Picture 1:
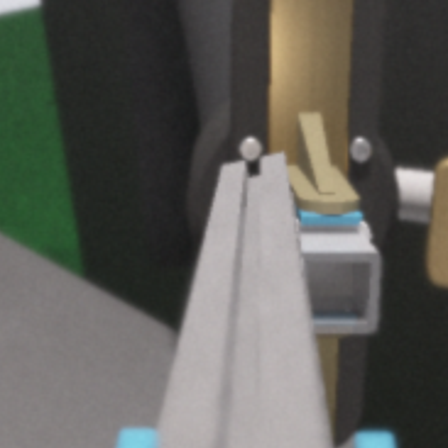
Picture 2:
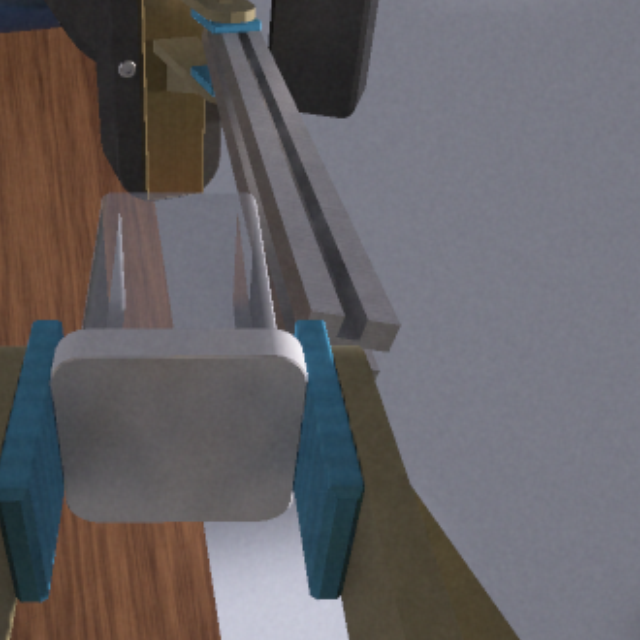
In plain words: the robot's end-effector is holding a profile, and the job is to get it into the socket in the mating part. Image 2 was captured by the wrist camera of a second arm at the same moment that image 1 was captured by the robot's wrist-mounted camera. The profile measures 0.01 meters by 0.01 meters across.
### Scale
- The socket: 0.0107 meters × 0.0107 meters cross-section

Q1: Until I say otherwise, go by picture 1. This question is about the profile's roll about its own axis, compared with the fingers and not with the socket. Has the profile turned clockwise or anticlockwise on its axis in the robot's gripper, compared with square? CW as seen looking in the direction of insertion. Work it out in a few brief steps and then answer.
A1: Across its leading end, its midline runs from (229, 196) to (290, 183)
Square in the fingers, that would run from (228, 189) to (290, 190)
So it's rolled about 13° anticlockwise
Answer: anticlockwise

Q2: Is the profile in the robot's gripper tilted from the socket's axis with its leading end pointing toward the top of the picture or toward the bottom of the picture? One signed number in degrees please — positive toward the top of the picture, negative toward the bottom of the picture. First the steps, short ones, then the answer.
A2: Leading end at (259, 189)
50 mm back along its center line: (258, 268)
If it were straight, that would be at (281, 250)
The difference has a component of 17.8 px toward the bottom of the picture
At about 8.69 px/mm, that's 17.8 / 8.69 = 2.0 mm
Its rear end leans asin(2.0 / 50) = 2° that way, so its leading end points toward the top of the picture
Answer: 2

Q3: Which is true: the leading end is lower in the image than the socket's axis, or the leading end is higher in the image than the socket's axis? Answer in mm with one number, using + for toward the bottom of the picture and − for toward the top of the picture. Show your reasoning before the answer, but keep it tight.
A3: Leading end at (259, 189), socket at (337, 293)
Gap along the axis ≈ 1.2 mm
Pushed straight in, it lands at (259, 188)
Its miss has a component of 105.4 px toward the top of the picture
Scale that way ≈ 5.98 px/mm
Offset = 105.4 / 5.98 = 17.6 mm
Answer: -17.6

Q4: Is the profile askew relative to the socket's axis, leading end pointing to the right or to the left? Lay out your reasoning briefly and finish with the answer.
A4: Leading end at (259, 189)
50 mm back along its center line: (258, 268)
If it were straight, that would be at (281, 250)
The difference has a component of 22.7 px to the left
At about 8.81 px/mm, that's 22.7 / 8.81 = 2.6 mm
Its rear end leans asin(2.6 / 50) = 3° that way, so its leading end points to the right
Answer: right

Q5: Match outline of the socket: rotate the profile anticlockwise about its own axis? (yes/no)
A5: no

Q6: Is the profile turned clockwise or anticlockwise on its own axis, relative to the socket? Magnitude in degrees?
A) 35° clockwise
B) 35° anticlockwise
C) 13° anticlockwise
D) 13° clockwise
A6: C

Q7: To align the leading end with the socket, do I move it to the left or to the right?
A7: right

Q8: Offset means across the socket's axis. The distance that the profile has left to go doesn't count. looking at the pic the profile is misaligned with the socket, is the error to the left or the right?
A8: to the left
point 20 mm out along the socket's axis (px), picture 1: (354, 324)
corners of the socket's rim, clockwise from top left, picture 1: (307, 261), (371, 262), (367, 323), (305, 323)
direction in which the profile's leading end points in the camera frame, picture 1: [0.00, -0.38, 0.92]
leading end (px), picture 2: (341, 355)
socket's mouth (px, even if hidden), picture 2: (179, 257)
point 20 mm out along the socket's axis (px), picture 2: (178, 161)
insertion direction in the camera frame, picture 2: [0.02, 0.60, -0.80]
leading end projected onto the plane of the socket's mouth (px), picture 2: (342, 362)
